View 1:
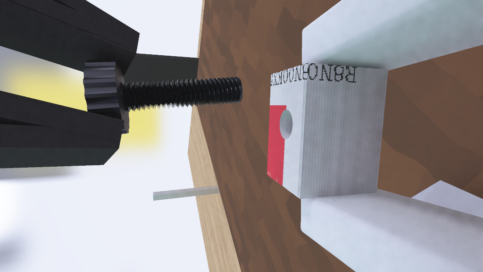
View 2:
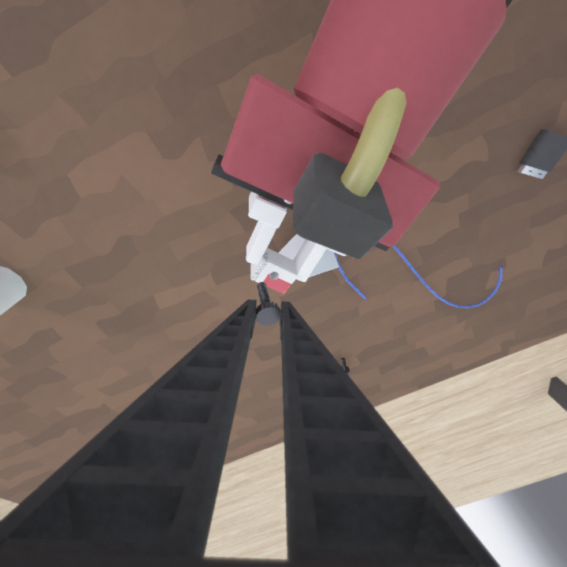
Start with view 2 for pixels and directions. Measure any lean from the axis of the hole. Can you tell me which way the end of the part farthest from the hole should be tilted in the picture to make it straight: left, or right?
Left
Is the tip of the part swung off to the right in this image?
No.
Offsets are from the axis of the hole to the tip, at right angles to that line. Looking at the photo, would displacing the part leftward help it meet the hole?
No
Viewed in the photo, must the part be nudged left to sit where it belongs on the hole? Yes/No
No
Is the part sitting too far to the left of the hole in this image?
Yes
